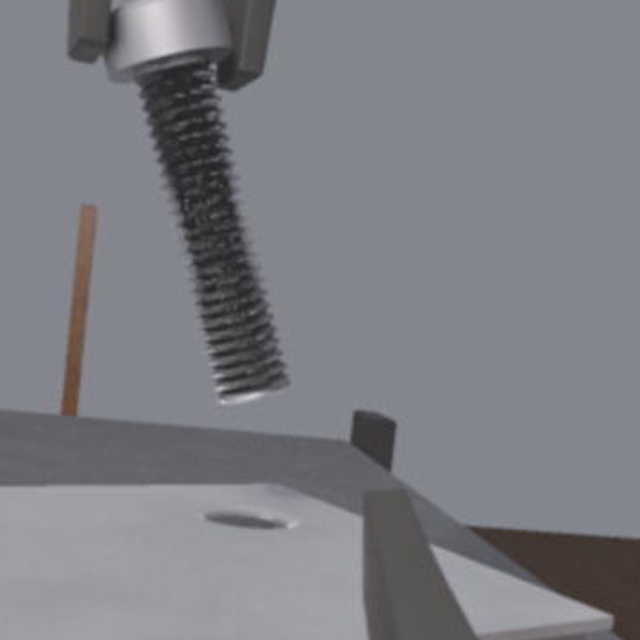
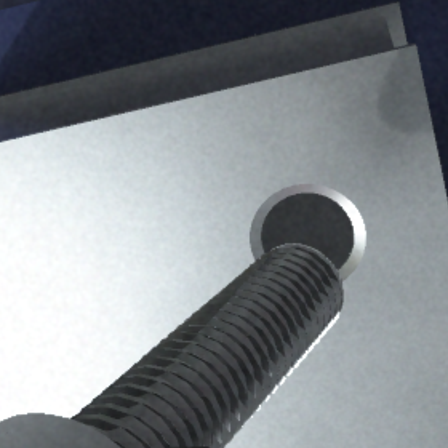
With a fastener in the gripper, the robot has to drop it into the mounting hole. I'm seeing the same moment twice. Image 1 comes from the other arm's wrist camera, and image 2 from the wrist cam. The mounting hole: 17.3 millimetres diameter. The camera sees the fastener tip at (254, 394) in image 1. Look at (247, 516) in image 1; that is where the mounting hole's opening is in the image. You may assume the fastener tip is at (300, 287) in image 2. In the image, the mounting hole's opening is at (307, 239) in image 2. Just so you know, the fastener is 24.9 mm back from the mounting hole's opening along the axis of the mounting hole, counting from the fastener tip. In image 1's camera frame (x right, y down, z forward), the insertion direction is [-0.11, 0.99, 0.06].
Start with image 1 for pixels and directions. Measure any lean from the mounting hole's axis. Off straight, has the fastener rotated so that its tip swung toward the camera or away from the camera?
Away from the camera

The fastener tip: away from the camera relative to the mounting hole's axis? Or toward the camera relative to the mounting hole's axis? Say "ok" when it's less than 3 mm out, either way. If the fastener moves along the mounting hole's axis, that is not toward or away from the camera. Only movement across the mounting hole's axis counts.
ok

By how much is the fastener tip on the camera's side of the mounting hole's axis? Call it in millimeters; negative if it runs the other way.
-1

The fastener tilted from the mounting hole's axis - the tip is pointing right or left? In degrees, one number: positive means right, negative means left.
20
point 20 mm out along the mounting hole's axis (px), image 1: (257, 418)
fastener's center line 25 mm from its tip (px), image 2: (233, 353)
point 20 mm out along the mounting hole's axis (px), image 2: (305, 283)
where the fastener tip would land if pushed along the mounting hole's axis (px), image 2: (303, 232)
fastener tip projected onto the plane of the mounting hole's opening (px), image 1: (241, 514)
